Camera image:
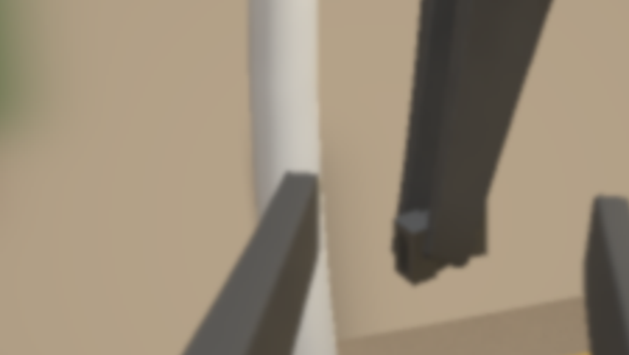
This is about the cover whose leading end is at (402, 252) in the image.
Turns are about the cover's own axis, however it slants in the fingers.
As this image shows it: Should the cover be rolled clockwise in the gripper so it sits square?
no
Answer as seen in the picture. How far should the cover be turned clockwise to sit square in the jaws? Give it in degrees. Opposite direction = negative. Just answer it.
-22
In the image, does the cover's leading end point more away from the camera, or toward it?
toward
